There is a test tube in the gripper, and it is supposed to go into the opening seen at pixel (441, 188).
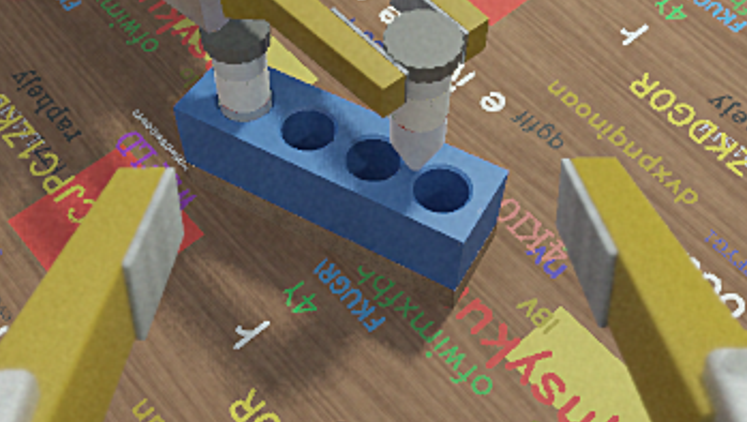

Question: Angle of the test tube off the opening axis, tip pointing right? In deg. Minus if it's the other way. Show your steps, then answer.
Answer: Tip at (415, 165)
50 mm back along its center line: (422, 53)
If it were straight, that would be at (426, 44)
The difference has a component of 2.5 px left
At about 3.75 px/mm, that's 2.5 / 3.75 = 0.7 mm
Its rear end leans asin(0.7 / 50) = 1° that way, so its tip points right
Answer: 1
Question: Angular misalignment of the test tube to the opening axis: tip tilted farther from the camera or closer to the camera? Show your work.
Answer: If it were straight, the test tube would be seen about 40° from end-on
It's seen about 36° from end-on
Its rear end leans 40 - 36 = 4° closer to the camera, so its tip points farther from the camera
Answer: farther
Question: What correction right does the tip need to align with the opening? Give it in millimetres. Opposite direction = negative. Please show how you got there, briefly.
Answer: Tip at (415, 165), opening at (441, 188)
Gap along the axis ≈ 0.3 mm
Pushed straight in, it lands at (415, 165)
Its miss has a component of 28.7 px left
Scale that way ≈ 3.2 px/mm
Offset = 28.7 / 3.2 = 9.0 mm
Answer: 9.0
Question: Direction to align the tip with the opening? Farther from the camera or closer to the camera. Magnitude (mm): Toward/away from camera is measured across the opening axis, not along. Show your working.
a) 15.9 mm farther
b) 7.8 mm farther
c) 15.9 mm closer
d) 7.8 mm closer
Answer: Tip at (415, 165), opening at (441, 188)
Gap along the axis ≈ 0.3 mm
Pushed straight in, it lands at (415, 165)
Its miss has a component of 19.5 px farther from the camera
Scale that way ≈ 2.49 px/mm
Offset = 19.5 / 2.49 = 7.8 mm
Answer: d
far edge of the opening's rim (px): (443, 166)
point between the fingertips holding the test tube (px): (436, 68)
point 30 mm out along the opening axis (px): (450, 121)
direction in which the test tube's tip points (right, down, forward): [-0.02, 0.50, 0.87]
